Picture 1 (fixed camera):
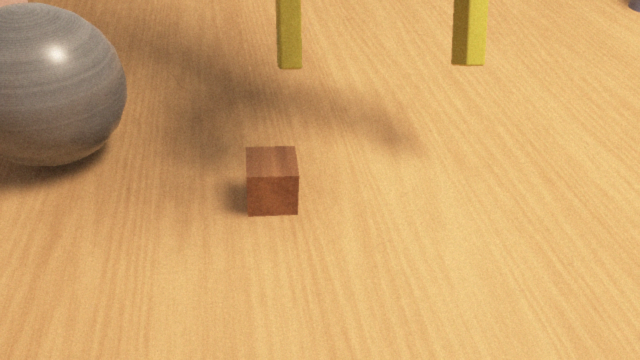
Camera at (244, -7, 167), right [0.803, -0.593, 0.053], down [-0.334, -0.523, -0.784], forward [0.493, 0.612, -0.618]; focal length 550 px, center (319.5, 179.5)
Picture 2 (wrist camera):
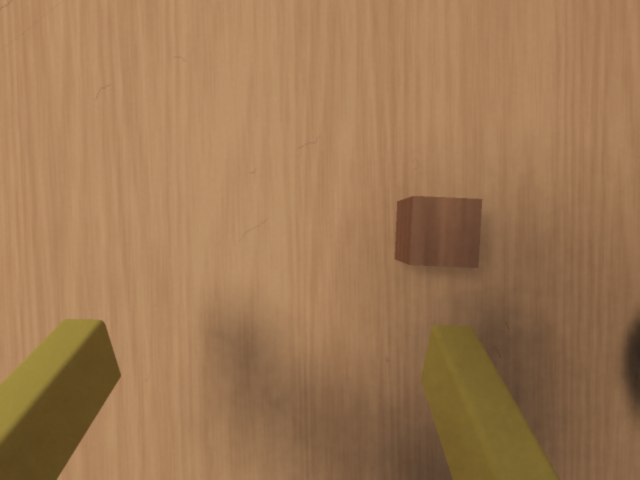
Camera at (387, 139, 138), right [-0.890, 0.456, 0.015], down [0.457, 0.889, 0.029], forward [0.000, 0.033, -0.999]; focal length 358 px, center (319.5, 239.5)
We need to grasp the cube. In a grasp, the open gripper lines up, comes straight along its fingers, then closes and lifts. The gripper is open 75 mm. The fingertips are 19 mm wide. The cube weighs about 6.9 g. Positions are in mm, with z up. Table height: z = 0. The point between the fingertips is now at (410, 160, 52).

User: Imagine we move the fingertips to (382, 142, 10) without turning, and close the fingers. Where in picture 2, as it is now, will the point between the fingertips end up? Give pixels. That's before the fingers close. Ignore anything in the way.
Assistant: (331, 229)

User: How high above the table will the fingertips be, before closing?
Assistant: 10 mm

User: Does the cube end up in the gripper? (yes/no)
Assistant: no
